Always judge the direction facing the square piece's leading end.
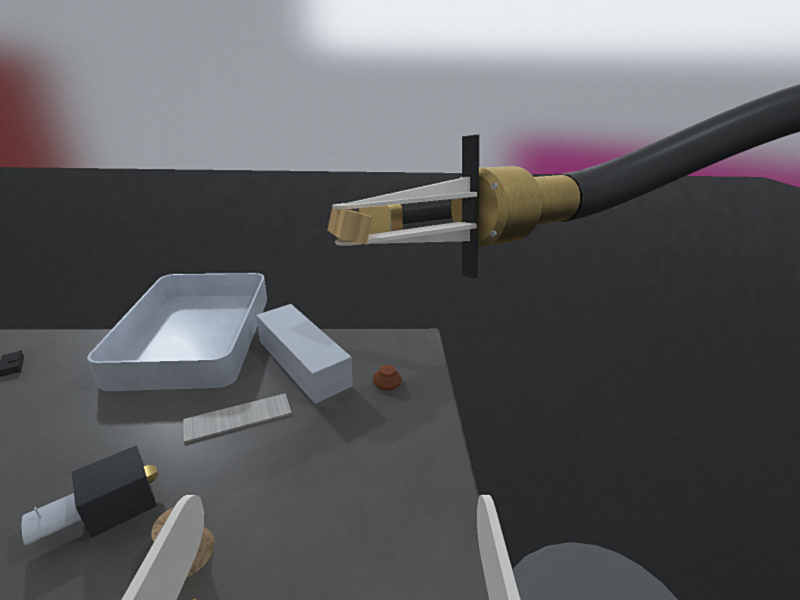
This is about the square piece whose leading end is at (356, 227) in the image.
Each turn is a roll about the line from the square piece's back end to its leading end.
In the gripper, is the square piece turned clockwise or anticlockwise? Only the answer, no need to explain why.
Clockwise
